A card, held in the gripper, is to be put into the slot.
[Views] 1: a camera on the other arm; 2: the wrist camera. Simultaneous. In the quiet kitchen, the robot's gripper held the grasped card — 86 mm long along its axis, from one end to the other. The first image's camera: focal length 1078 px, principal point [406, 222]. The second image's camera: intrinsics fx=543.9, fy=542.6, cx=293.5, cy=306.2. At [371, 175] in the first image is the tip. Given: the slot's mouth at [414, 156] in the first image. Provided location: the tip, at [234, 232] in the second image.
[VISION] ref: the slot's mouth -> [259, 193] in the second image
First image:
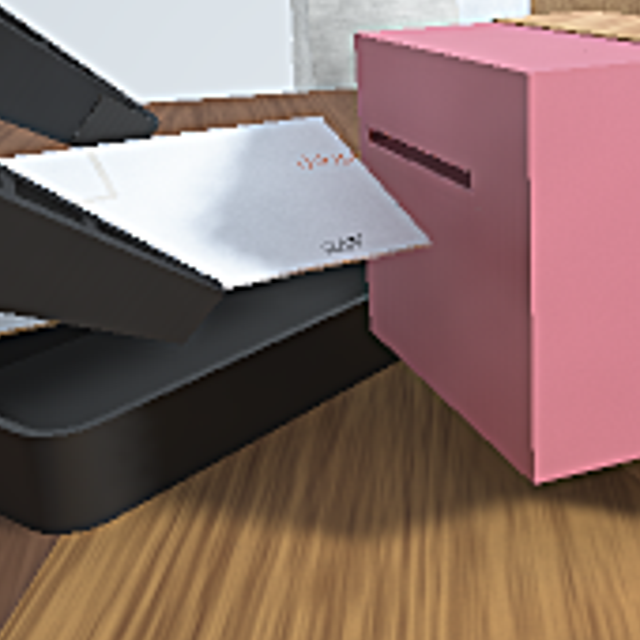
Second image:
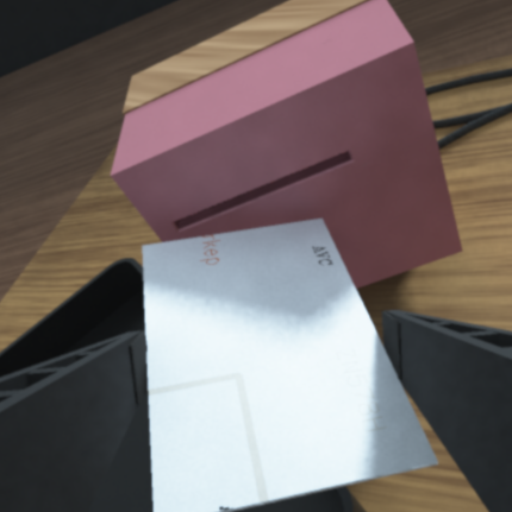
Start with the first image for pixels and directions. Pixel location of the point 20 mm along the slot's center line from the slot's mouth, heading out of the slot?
[324, 168]

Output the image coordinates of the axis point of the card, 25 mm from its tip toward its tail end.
[266, 193]

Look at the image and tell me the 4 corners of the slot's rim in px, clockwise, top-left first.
[368, 128], [469, 174], [470, 191], [369, 141]

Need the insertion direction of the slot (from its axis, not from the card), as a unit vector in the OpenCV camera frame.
[0.93, -0.14, 0.35]

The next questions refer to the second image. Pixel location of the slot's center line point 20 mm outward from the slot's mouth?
[263, 235]

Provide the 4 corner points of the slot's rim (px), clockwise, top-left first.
[173, 223], [348, 151], [351, 160], [178, 230]

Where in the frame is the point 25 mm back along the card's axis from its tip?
[248, 285]

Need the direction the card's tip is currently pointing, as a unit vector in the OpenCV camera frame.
[-0.22, -0.67, 0.71]

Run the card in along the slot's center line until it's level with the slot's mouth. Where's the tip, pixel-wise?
[234, 220]

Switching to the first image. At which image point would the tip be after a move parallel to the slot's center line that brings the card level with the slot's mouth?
[395, 172]

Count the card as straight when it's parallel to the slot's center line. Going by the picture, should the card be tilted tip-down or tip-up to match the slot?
tip-down

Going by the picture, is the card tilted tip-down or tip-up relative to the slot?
tip-up

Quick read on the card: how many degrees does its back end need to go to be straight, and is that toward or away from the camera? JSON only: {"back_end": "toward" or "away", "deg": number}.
{"back_end": "away", "deg": 8}

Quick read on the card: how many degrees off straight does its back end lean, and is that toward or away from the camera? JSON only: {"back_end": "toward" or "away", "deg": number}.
{"back_end": "toward", "deg": 8}

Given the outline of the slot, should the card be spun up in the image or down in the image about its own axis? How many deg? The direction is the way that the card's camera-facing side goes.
21° up

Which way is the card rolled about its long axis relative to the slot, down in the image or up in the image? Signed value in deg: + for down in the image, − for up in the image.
+21

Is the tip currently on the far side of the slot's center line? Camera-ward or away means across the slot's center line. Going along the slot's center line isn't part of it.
Yes

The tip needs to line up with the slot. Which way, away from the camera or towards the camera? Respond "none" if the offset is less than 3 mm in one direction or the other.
Towards
